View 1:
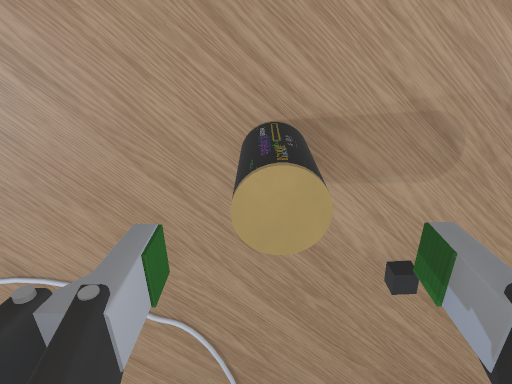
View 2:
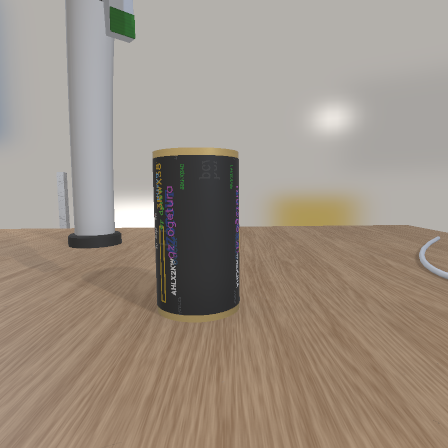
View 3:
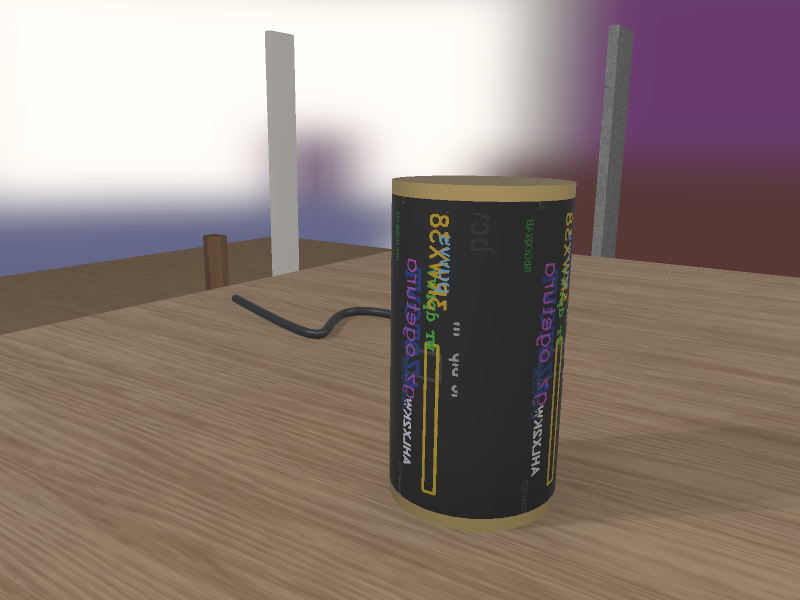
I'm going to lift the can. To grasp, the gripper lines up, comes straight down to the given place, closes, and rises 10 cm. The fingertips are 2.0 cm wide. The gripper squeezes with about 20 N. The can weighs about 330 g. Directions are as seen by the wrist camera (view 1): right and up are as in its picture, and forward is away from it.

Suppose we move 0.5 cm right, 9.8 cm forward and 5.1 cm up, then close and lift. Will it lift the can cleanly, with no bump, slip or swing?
No.

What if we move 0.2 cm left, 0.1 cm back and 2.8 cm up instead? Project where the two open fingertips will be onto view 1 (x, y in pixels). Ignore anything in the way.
(158, 167) and (412, 164)

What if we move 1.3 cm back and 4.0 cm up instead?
(154, 124) and (440, 121)
